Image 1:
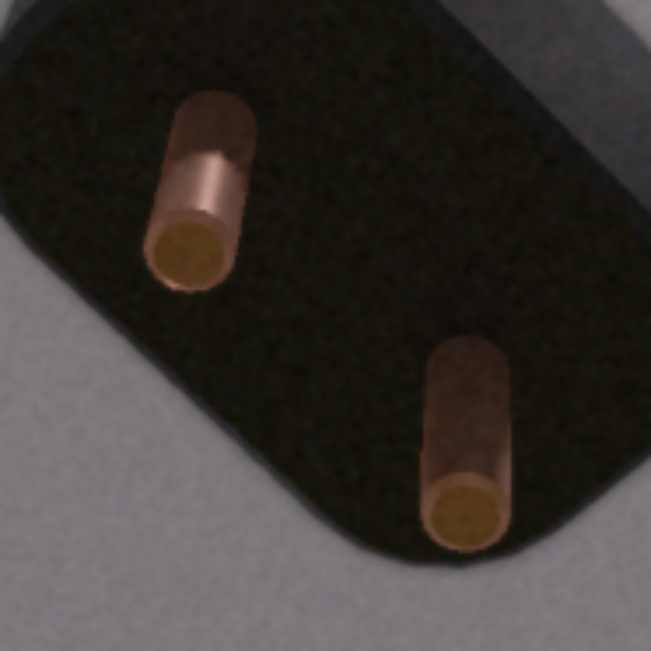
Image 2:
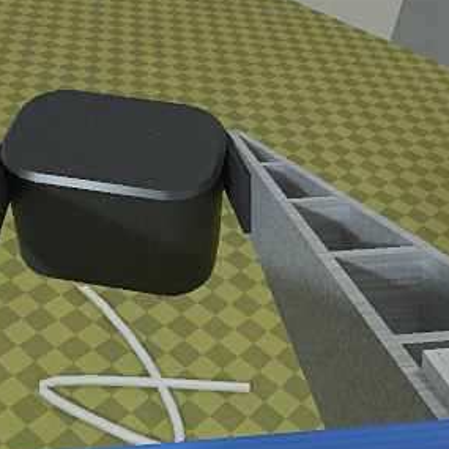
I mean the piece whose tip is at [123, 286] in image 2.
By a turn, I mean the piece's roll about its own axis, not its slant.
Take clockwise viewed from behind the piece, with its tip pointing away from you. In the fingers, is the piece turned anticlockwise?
no
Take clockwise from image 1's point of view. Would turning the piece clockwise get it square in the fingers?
yes
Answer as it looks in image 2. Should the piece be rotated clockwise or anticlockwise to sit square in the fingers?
anticlockwise
